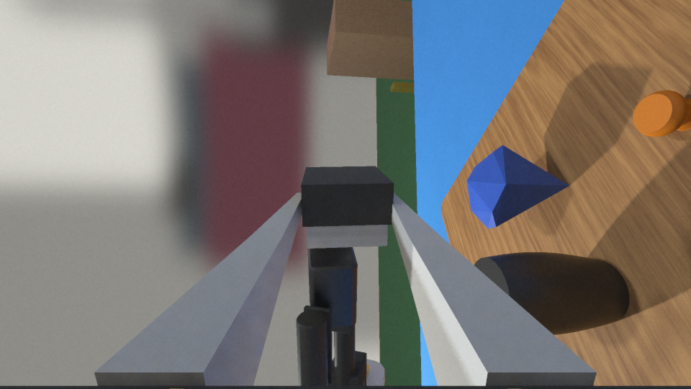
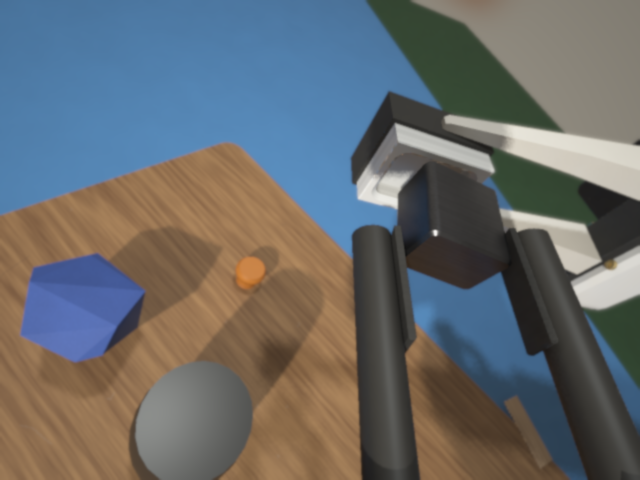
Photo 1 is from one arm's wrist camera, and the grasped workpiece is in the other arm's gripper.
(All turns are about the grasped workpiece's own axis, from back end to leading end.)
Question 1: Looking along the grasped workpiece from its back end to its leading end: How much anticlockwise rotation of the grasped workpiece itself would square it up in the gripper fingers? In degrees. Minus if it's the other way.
22

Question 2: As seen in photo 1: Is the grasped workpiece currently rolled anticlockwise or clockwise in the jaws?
anticlockwise

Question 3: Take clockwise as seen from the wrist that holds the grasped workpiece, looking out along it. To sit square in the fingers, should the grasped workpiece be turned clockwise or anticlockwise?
anticlockwise

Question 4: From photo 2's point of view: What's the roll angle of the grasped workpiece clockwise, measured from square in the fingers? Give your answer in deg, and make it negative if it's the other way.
22

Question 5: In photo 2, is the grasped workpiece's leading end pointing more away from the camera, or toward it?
away
